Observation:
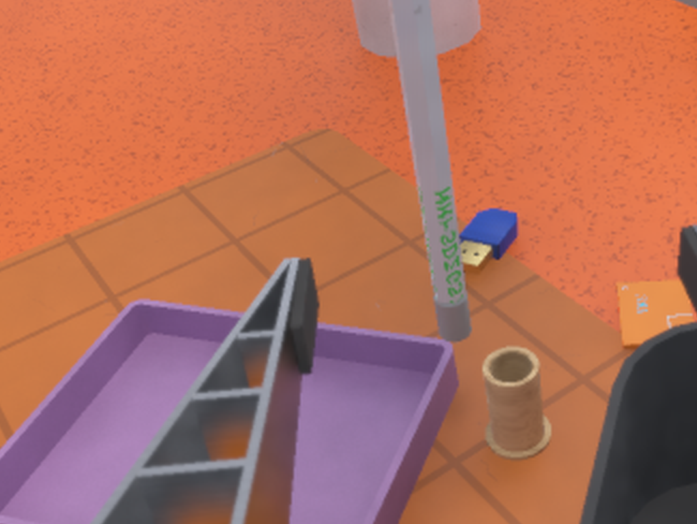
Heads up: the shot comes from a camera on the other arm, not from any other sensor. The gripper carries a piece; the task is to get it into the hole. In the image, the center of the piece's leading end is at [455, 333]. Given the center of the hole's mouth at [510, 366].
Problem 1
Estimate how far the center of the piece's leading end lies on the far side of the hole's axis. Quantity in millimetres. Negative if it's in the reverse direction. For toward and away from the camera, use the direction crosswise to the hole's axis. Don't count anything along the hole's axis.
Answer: 8.5

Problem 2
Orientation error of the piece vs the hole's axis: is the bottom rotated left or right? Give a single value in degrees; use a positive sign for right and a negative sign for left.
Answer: -1

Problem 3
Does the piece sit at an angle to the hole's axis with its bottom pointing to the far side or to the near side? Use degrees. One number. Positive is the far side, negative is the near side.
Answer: 0

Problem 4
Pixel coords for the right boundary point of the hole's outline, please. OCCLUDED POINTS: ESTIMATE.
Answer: [532, 363]

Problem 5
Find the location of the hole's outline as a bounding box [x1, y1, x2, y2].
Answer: [489, 351, 532, 381]

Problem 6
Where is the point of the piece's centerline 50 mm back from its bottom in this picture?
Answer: [434, 182]

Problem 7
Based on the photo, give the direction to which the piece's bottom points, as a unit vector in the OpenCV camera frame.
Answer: [0.07, 0.74, 0.67]

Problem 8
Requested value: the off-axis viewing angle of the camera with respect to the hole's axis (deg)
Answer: 46°

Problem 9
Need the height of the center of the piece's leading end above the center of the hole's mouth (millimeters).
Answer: 7.3 mm

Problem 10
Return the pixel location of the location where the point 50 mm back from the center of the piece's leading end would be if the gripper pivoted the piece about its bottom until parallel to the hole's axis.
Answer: [431, 182]

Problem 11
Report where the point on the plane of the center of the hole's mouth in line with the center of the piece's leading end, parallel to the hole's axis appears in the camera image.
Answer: [458, 352]
